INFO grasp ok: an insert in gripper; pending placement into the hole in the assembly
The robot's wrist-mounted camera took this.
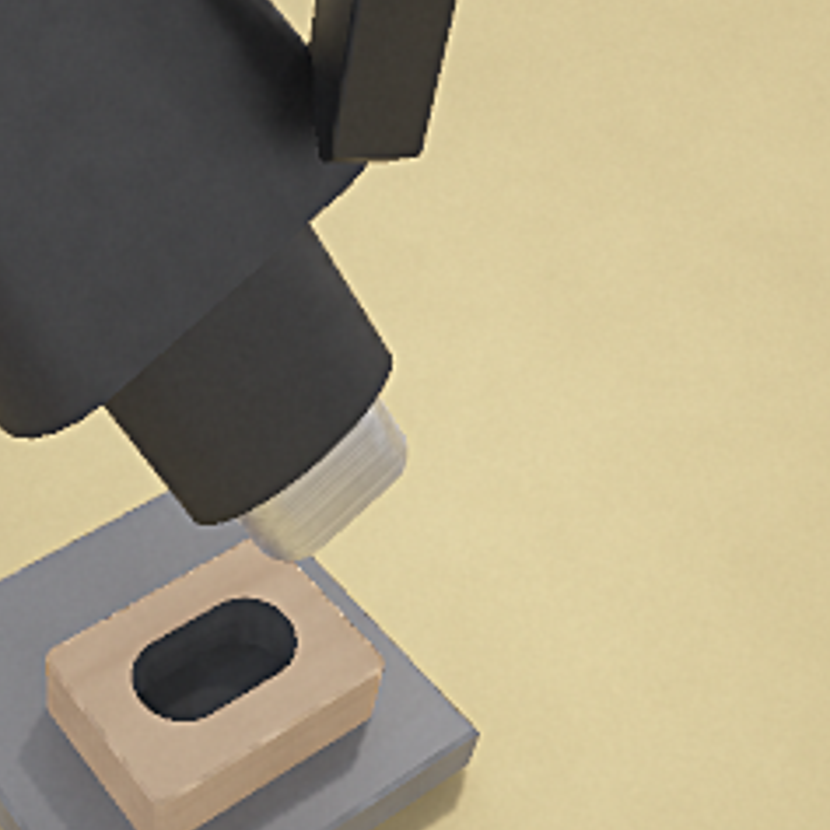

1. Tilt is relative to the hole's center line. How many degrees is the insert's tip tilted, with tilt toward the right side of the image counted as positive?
32°
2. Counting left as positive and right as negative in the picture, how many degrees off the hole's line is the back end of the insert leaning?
32°
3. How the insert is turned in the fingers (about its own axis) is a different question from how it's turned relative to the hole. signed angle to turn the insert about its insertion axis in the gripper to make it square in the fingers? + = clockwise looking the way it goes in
+28°
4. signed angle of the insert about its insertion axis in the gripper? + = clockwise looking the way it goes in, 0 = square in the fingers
-28°
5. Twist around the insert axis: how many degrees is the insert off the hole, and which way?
3°, clockwise
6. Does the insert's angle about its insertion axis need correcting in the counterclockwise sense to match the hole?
Yes.
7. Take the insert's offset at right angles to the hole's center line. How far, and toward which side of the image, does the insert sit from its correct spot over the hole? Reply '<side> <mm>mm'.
right 7.8mm
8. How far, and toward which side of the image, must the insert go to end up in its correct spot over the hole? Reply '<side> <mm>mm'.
left 7.8mm
